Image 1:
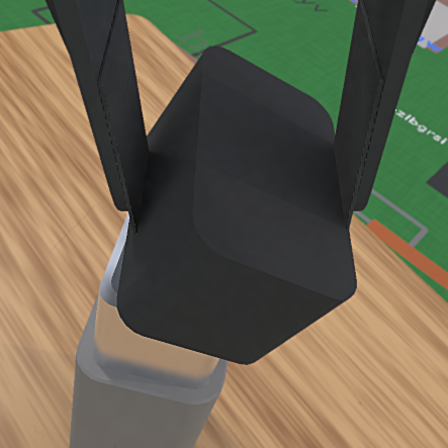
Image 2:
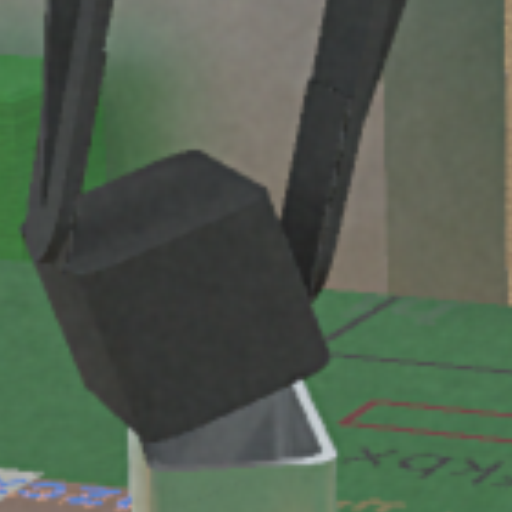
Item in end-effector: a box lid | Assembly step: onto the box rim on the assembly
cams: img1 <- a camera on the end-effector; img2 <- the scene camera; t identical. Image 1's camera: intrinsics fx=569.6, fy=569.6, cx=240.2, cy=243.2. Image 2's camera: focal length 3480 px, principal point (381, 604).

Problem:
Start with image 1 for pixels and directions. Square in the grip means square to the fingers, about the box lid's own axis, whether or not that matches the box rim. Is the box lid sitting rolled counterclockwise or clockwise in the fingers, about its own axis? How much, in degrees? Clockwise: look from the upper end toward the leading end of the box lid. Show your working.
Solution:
Across its leading end, its midline runs from (129, 215) to (260, 265)
Square in the fingers, that would run from (129, 215) to (260, 265)
So it's rolled about 0°
Final answer: 0°
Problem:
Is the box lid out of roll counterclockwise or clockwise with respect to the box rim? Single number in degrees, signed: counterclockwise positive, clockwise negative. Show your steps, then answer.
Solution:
Across its leading end, its midline runs from (129, 215) to (260, 265)
Matched to the box rim, that would run from (131, 206) to (260, 274)
So it's rolled about 9° counterclockwise
Final answer: 9
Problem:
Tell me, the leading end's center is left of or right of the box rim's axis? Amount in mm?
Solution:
Right, 2.7 mm
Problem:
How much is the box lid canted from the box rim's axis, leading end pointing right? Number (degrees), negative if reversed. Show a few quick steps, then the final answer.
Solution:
Leading end at (198, 241)
20 mm back along its center line: (252, 185)
If it were straight, that would be at (220, 171)
The difference has a component of 35.3 px right
At about 5.47 px/mm, that's 35.3 / 5.47 = 6.5 mm
Its upper end leans asin(6.5 / 20) = 19° that way, so its leading end points left
Final answer: -19
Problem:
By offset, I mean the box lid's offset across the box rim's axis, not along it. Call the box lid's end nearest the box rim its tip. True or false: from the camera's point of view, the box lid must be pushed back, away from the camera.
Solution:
True
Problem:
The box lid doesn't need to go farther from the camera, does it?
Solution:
Yes, it does.
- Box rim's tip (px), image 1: (187, 234)
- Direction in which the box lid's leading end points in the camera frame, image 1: [-0.54, 0.52, 0.66]
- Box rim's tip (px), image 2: (227, 422)
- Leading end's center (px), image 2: (204, 372)
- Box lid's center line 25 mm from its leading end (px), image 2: (145, 224)
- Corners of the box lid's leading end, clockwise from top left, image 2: (77, 381), (253, 302), (341, 363), (151, 449)
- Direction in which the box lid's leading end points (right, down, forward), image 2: [0.34, 0.87, 0.35]
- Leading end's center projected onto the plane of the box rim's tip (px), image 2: (206, 410)
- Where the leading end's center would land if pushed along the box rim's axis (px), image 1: (193, 260)
